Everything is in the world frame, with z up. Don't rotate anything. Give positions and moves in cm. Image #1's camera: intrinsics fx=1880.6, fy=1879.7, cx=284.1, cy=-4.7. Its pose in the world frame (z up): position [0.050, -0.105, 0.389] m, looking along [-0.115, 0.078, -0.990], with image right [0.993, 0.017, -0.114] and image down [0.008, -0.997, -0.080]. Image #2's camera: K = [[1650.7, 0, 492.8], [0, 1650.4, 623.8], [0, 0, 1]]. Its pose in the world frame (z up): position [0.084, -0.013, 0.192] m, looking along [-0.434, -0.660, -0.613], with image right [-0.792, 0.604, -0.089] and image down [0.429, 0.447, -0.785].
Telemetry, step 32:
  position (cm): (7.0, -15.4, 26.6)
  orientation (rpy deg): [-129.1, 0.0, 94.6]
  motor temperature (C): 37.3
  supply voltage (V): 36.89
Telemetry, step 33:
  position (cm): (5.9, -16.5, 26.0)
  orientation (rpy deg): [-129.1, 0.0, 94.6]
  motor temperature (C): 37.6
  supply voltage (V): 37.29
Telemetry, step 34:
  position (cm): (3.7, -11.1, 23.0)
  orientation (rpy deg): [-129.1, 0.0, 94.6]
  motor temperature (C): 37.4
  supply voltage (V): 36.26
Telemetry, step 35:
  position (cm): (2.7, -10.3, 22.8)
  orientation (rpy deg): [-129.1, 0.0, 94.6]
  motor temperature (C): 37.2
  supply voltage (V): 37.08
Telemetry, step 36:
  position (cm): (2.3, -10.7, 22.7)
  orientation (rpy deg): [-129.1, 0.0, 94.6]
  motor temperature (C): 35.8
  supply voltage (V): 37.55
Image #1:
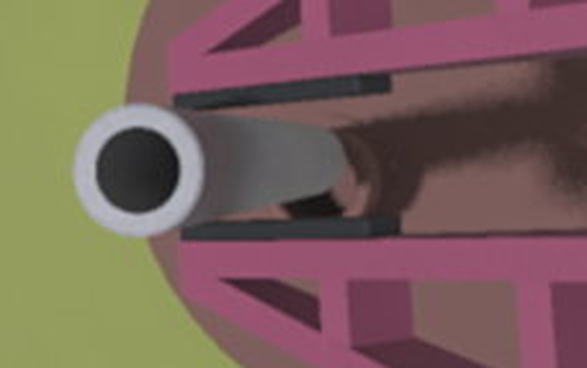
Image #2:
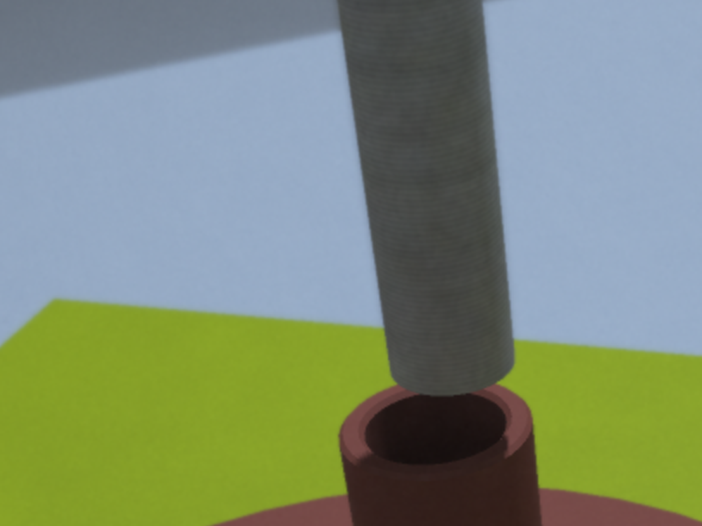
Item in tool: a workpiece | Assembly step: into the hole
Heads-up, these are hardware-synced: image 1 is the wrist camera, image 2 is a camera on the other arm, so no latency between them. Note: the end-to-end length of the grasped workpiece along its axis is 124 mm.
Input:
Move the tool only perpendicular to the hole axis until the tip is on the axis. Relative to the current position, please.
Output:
(0.0, -0.3, 0.0)
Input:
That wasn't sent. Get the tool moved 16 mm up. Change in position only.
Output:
(0.0, 0.0, 1.6)
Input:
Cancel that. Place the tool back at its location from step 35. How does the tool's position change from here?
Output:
(0.4, 0.4, 0.1)
